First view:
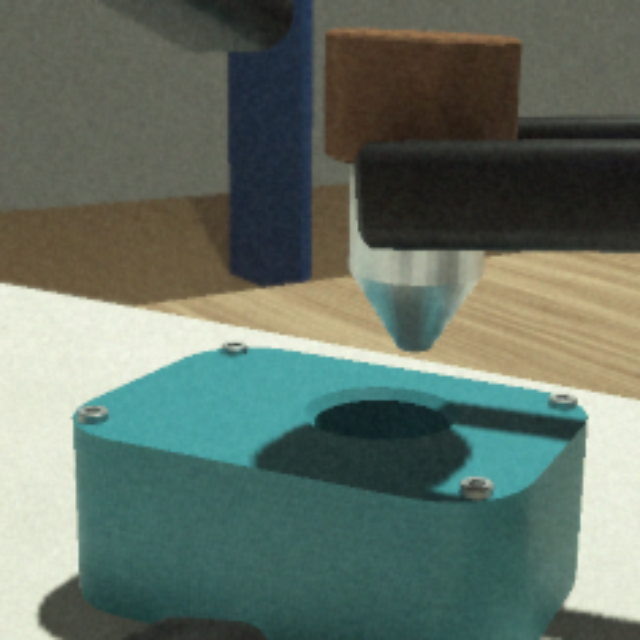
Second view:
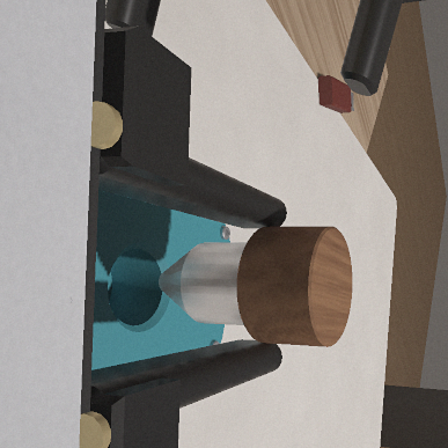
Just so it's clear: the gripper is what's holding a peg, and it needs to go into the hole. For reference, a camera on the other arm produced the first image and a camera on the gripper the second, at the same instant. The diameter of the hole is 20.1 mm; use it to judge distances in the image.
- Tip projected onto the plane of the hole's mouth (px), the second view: (127, 280)
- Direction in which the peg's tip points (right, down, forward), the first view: [-0.05, 0.96, 0.26]
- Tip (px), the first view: (414, 347)
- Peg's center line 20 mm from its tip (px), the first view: (418, 210)
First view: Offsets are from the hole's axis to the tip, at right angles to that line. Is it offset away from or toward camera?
Toward
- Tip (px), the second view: (165, 281)
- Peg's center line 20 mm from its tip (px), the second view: (237, 283)
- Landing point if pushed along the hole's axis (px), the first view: (411, 419)
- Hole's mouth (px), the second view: (142, 287)
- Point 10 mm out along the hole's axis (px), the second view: (174, 288)
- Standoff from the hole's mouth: 11.1 mm
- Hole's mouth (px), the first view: (382, 411)
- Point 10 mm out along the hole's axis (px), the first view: (383, 347)
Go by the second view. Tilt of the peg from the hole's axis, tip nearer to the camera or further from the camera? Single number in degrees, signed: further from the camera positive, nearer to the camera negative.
0.0
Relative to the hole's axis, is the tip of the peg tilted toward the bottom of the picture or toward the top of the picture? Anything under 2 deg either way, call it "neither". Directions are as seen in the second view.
neither
